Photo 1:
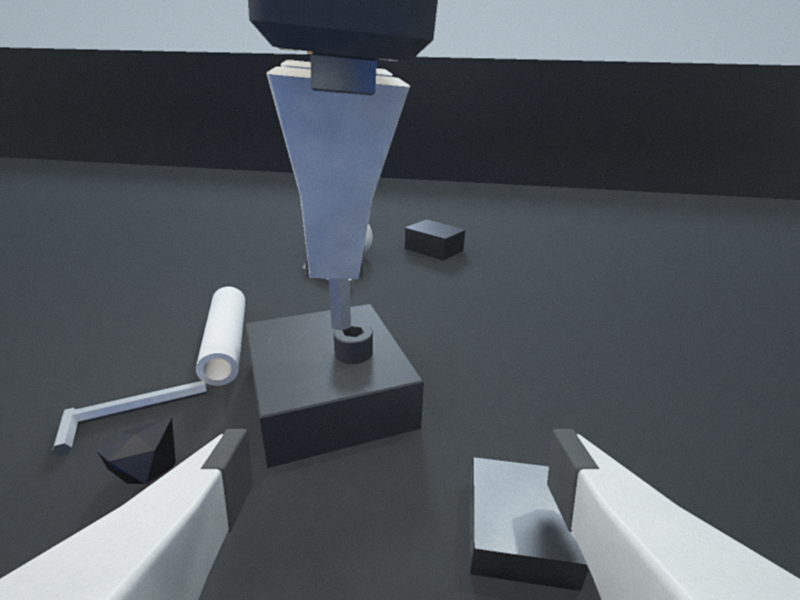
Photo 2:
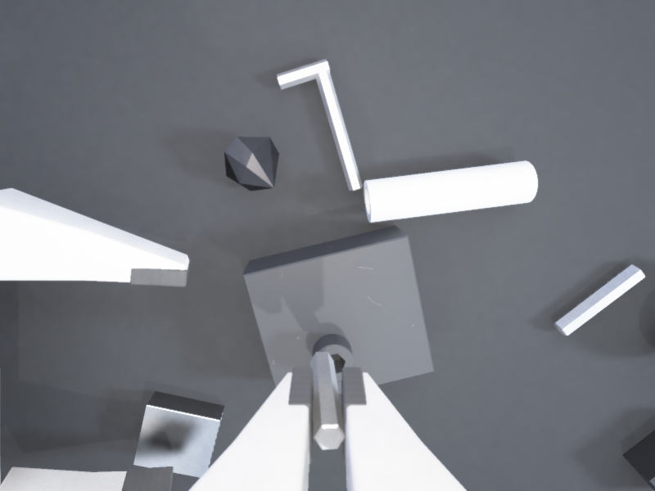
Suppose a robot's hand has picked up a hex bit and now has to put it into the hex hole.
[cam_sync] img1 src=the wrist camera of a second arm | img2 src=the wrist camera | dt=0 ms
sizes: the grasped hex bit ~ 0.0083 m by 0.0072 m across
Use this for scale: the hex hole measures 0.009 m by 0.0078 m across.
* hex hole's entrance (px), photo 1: (353, 331)
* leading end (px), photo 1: (341, 325)
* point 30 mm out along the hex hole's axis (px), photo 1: (351, 259)
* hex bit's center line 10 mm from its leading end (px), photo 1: (340, 301)
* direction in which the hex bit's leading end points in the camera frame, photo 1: [-0.02, 0.89, 0.45]
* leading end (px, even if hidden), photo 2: (321, 360)
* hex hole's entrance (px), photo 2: (333, 364)
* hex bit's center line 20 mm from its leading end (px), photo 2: (325, 391)
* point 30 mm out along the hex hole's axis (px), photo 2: (341, 412)
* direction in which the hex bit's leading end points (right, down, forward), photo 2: [-0.06, -0.21, 0.98]
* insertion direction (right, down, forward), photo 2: [-0.06, -0.21, 0.98]
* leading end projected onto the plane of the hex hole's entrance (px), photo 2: (321, 353)
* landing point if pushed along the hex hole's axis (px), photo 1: (341, 338)
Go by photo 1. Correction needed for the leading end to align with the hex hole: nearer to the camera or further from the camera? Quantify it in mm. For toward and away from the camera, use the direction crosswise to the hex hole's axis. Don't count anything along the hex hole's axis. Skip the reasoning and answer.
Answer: 4.8 mm further
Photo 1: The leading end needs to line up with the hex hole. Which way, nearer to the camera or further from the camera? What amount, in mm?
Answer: 4.8 mm further
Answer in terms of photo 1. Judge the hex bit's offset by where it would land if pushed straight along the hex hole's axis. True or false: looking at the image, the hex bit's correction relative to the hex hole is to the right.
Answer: True
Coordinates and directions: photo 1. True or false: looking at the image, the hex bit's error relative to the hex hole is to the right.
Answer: False
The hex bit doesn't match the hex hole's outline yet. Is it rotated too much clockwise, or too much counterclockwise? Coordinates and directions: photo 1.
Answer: It's rotated too much clockwise.
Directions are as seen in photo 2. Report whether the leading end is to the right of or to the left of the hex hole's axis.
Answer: left
